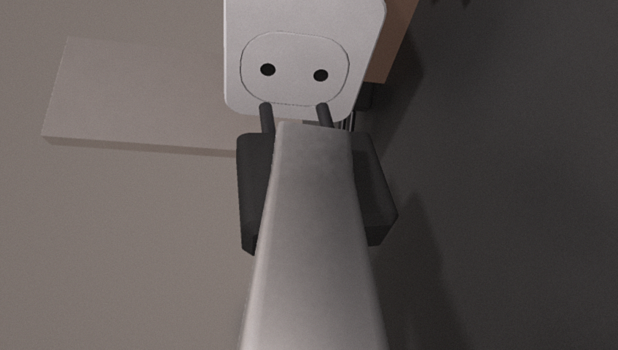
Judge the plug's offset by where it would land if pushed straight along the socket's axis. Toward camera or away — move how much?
1.1 mm toward the camera.
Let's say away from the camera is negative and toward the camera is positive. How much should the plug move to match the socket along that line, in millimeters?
+1.1 mm
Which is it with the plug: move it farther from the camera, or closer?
Move it closer to the camera, 1.1 mm.
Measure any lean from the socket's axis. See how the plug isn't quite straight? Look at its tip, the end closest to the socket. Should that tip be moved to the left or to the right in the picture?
Right
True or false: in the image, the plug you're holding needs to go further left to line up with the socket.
False
